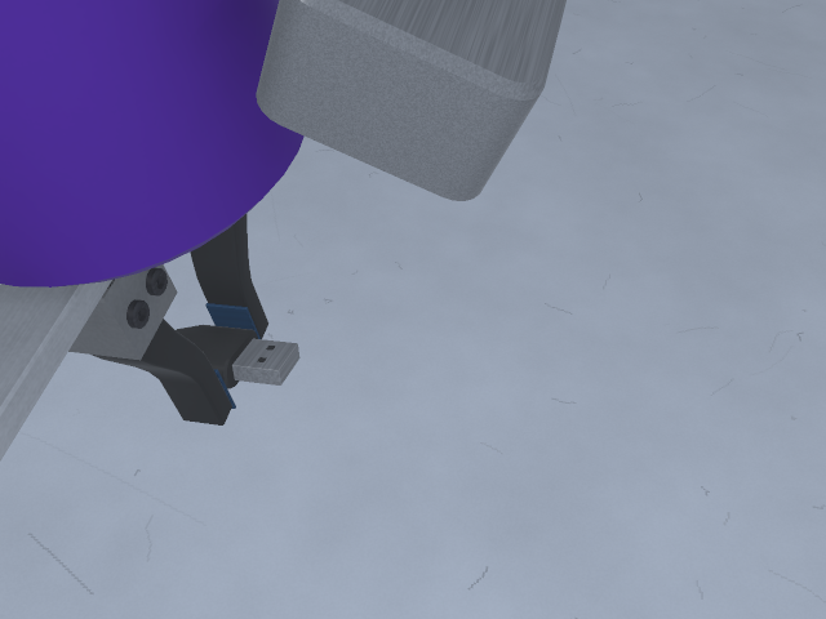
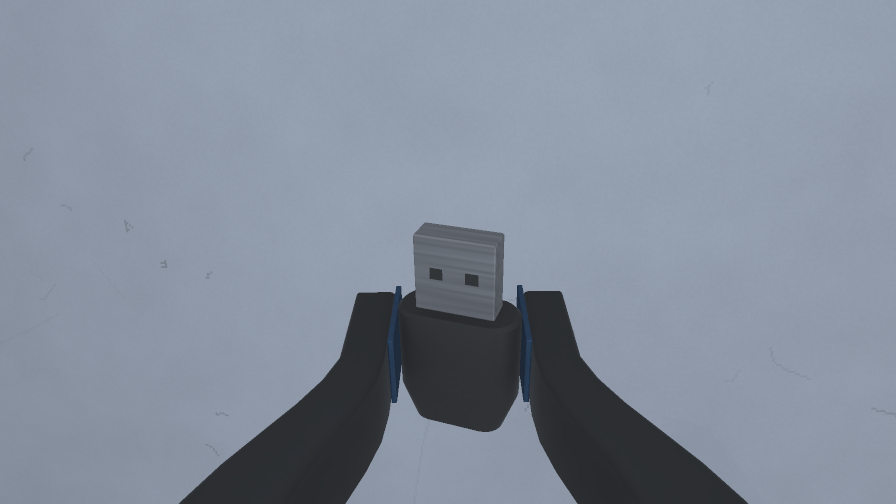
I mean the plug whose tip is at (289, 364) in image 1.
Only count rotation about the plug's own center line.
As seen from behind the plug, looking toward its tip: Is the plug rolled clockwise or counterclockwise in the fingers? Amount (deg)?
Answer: Counterclockwise, 19.0 degrees

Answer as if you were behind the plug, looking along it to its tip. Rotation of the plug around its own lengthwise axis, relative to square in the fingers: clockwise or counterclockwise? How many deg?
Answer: Counterclockwise, 19.0 degrees

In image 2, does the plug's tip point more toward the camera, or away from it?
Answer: Toward

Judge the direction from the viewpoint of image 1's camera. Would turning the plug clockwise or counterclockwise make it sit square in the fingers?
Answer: Counterclockwise
